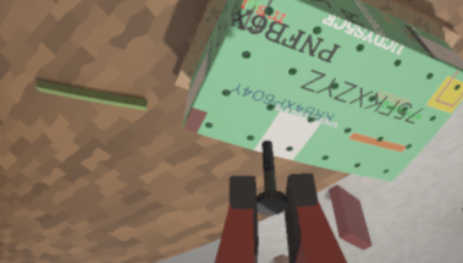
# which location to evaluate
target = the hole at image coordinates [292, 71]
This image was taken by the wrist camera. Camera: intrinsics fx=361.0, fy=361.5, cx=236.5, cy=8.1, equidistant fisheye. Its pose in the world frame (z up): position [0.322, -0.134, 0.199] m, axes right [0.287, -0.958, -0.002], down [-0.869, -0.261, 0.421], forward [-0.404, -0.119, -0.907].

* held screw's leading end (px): (267, 143)
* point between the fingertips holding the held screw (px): (270, 192)
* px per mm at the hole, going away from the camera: 1.8
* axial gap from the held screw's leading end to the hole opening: 42.9 mm
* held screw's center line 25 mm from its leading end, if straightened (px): (271, 200)
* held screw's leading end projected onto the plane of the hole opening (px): (260, 74)
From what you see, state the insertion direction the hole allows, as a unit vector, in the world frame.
[0.00, 0.00, -1.00]
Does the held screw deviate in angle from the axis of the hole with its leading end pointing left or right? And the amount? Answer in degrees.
0 degrees
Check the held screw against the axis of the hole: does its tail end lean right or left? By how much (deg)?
0 degrees
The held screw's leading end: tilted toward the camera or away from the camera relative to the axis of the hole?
away
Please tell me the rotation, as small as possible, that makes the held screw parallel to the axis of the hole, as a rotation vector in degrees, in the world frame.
[1, -2, 0]
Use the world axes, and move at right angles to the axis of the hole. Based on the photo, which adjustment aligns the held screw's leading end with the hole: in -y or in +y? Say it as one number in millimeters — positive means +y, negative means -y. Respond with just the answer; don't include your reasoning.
-13.4
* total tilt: 3 degrees
